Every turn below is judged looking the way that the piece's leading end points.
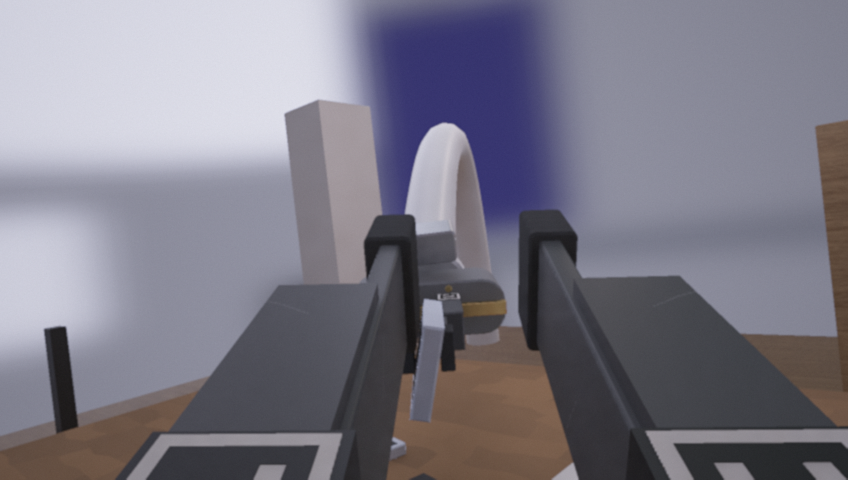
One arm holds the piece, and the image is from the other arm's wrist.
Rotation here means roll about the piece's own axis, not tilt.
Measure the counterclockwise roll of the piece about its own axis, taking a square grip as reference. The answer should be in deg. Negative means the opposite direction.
12
